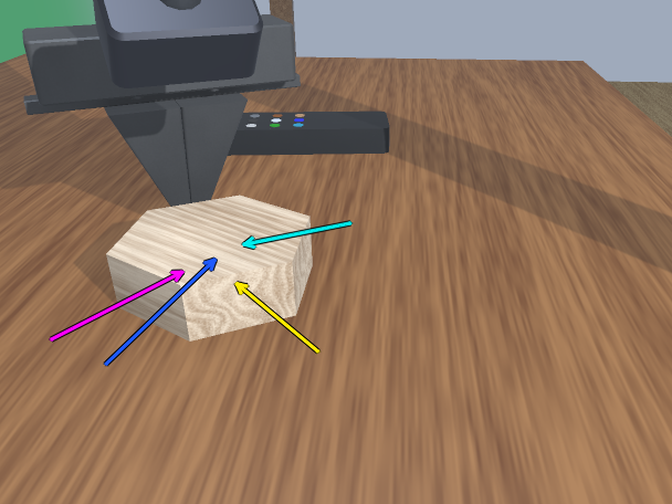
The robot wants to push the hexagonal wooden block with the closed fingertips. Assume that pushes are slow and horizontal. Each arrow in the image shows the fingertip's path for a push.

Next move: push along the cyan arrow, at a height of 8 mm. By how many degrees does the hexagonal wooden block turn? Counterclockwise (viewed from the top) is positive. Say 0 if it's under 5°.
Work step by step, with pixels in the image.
The push goes from [349, 223] to [244, 244].
In the image, it goes mostly left.
The center of mass is at [217, 260]. Projected to the push's height, it's at [218, 268].
The push's line passes above the center of mass.
Pushing left, above the center of mass, turns it counterclockwise.
Answer: 12
